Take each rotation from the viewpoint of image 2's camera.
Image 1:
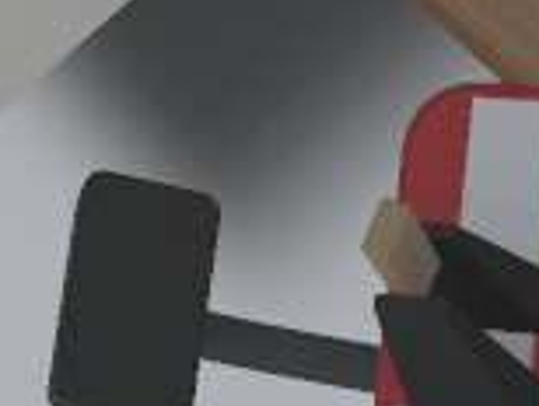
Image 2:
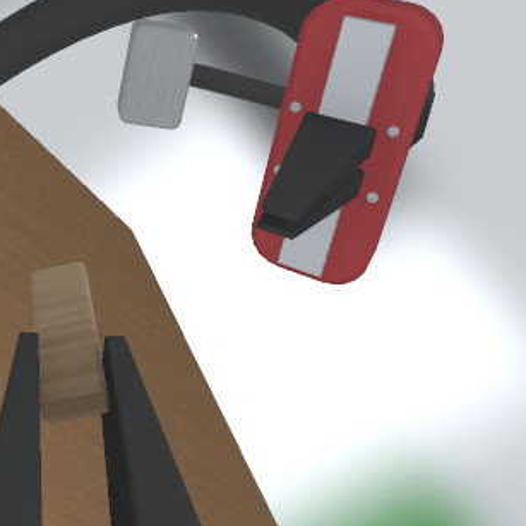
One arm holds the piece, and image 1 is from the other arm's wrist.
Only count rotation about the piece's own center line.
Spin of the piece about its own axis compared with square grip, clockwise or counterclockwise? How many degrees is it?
16° counterclockwise
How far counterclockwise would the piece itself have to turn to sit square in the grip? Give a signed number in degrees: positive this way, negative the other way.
-16
